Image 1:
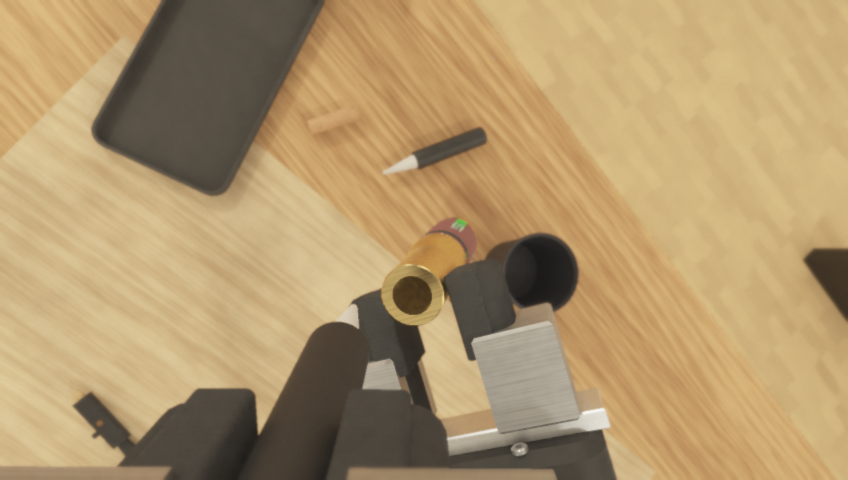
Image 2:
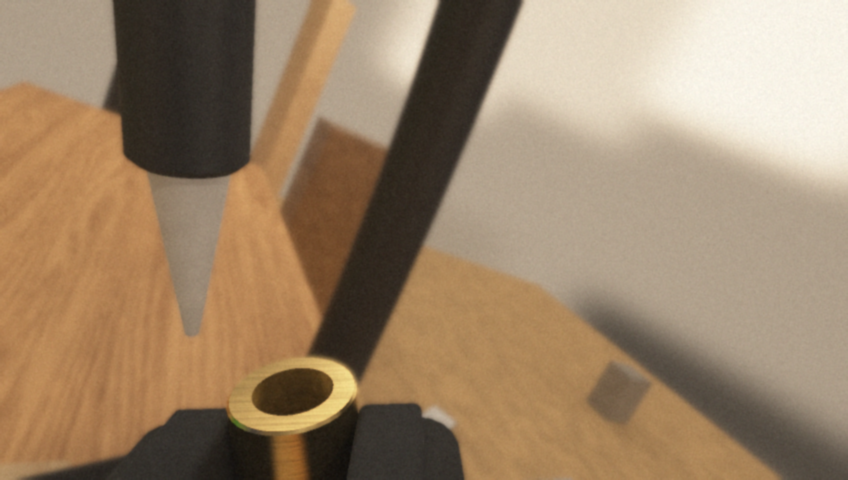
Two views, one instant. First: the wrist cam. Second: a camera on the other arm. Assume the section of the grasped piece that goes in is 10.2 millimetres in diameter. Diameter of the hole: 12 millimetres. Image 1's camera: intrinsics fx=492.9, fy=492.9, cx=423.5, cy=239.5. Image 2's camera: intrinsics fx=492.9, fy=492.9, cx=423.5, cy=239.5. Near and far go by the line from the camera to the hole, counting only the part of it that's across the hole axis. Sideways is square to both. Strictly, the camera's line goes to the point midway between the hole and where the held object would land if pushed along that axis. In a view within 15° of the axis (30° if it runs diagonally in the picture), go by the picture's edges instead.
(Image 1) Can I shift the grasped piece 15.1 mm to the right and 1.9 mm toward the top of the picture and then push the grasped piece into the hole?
No. Tilt the grasped piece's tail end 12° to the left and 3° toward the top of the picture, pivoting on its tip. Then make that move, and push it straight in.
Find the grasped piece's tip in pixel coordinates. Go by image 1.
(353,307)
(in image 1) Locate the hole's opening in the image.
(412,295)
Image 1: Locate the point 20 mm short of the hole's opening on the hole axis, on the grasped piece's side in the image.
(394,318)
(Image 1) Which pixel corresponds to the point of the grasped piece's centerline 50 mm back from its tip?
(318,405)
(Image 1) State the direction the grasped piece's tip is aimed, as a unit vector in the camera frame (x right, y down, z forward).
[-0.01, -0.23, 0.97]
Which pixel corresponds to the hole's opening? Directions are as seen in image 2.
(293,390)
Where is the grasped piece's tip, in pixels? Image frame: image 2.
(192,332)
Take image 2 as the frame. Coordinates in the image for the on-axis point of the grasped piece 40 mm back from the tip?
(188,50)
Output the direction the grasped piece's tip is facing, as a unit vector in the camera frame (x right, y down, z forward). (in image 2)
[-0.18, 0.90, 0.40]
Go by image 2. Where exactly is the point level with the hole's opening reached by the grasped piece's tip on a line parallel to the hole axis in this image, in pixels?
(200,380)
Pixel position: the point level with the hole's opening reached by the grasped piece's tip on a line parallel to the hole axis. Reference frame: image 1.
(362,298)
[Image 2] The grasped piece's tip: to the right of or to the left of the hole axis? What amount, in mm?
left, 12.9 mm
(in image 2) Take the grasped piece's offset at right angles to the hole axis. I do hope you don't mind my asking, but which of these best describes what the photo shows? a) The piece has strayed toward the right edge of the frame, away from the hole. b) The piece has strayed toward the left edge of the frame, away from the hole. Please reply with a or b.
b
